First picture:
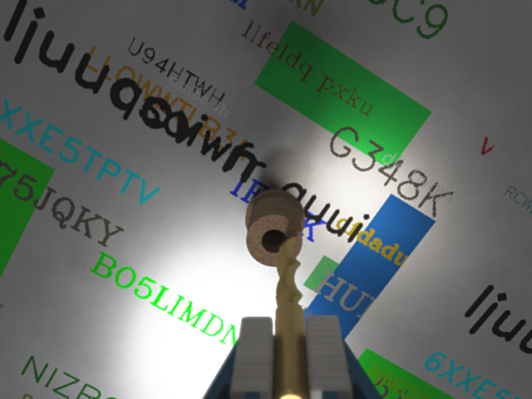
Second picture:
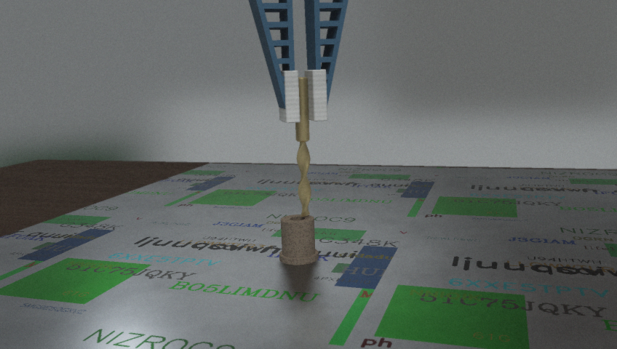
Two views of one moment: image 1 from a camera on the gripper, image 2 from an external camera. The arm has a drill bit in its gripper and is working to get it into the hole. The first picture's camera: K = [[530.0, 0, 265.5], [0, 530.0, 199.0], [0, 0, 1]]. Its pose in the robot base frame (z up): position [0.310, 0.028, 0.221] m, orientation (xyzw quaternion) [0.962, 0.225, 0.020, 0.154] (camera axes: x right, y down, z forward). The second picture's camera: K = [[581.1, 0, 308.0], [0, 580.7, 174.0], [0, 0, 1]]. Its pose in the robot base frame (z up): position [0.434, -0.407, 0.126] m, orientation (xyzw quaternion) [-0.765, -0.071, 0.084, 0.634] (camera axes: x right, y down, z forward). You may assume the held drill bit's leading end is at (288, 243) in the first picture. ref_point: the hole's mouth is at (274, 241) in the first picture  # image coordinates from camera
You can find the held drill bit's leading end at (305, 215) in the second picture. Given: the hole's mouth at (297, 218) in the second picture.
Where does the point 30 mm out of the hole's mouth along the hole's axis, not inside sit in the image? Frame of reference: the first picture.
(272, 274)

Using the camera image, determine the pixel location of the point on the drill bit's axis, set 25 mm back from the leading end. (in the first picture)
(288, 273)

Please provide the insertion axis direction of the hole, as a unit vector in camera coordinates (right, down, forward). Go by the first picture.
[0.03, -0.30, 0.95]

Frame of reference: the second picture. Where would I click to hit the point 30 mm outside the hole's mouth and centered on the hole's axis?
(295, 174)

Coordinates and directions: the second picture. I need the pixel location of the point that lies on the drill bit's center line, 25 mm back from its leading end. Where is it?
(304, 178)

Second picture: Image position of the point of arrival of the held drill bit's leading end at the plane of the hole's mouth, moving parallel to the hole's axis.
(305, 217)

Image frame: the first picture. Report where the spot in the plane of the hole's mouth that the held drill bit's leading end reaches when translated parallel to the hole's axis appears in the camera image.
(288, 241)

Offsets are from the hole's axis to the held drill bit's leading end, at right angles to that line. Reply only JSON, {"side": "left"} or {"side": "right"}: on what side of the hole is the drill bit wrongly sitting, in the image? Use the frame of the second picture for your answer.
{"side": "right"}

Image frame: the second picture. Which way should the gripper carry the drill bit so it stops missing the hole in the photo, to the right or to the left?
It should carry it to the left.

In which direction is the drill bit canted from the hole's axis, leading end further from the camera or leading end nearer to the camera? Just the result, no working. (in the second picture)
further

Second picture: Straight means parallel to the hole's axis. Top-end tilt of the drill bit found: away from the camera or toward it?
The top end is tilted 2.1° toward the camera.

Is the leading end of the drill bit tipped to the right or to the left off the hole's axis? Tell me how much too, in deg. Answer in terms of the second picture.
0.4 deg left

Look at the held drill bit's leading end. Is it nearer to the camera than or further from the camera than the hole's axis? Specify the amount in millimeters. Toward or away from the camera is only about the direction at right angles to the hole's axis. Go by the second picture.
1.2 mm further

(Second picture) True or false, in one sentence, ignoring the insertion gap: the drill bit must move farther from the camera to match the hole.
False, it must not move farther from the camera.
